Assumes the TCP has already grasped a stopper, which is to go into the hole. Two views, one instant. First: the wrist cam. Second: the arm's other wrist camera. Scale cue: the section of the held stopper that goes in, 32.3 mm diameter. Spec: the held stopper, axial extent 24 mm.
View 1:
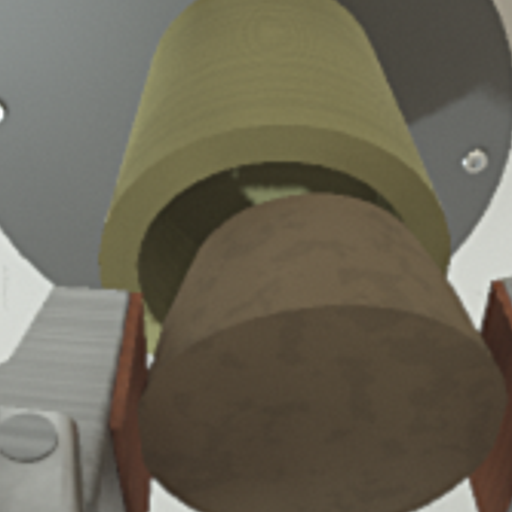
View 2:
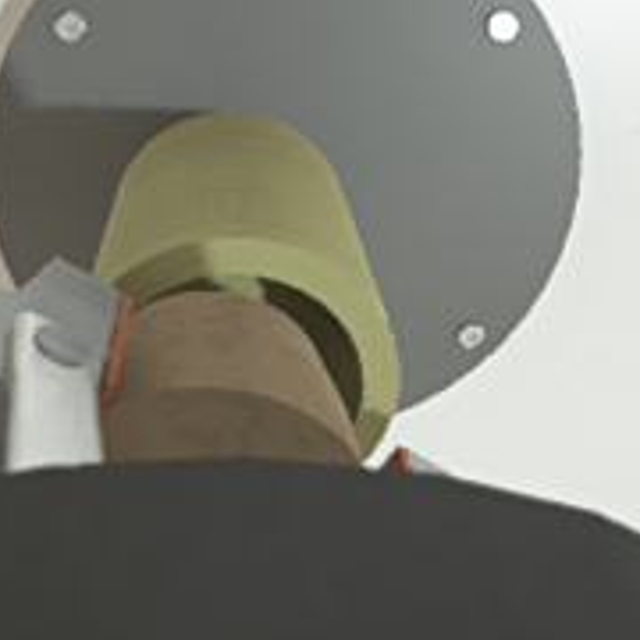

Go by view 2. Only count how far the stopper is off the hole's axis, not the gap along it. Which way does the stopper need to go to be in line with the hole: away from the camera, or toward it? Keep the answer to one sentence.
It needs to go away from the camera.
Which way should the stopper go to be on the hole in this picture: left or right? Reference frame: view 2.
right
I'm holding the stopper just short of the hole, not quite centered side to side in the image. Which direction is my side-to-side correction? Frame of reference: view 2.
Rightward.
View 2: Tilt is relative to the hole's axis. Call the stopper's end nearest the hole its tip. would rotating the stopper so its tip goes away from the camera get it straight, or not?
yes
